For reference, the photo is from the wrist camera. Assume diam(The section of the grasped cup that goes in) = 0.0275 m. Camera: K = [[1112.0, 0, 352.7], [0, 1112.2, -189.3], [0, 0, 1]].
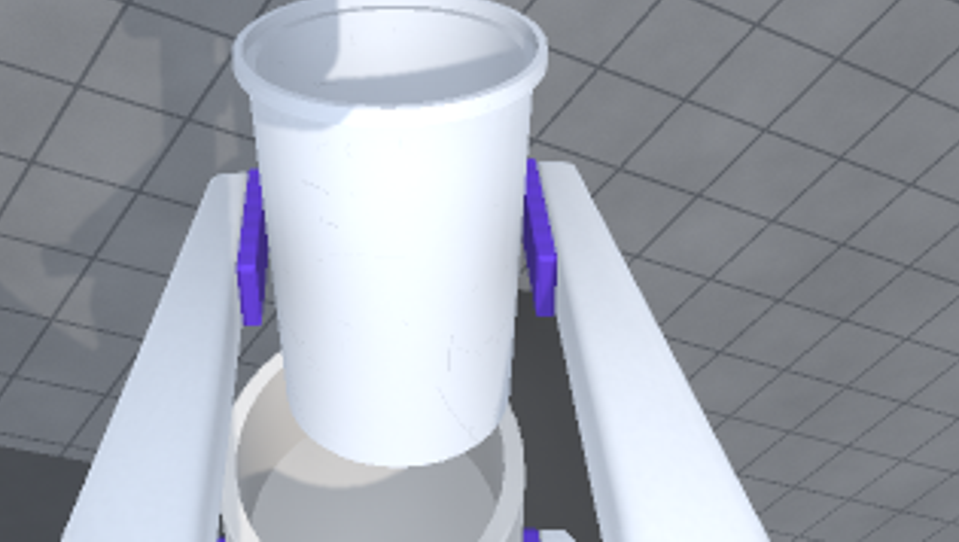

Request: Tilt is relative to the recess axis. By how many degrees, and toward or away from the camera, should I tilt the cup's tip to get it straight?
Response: 17 degrees, away from the camera.
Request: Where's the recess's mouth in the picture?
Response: [369, 450]
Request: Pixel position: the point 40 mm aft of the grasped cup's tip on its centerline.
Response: [390, 80]
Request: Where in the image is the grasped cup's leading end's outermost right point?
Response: [508, 379]
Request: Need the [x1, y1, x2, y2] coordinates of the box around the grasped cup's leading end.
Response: [287, 315, 509, 466]
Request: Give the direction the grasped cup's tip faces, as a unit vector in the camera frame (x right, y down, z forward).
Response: [0.03, 0.98, 0.18]
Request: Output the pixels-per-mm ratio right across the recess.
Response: 7.7
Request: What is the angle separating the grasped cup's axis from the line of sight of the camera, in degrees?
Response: 53 deg
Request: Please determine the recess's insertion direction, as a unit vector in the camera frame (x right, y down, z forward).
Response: [0.04, 0.89, 0.45]
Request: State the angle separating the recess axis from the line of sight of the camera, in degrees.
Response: 33 deg
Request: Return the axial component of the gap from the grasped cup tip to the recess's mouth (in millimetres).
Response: 13.1 mm
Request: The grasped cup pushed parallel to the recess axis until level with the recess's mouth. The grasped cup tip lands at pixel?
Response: [400, 450]
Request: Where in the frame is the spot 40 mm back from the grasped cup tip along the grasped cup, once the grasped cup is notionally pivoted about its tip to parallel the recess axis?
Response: [387, 139]
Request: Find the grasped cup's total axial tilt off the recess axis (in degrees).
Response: 17 deg
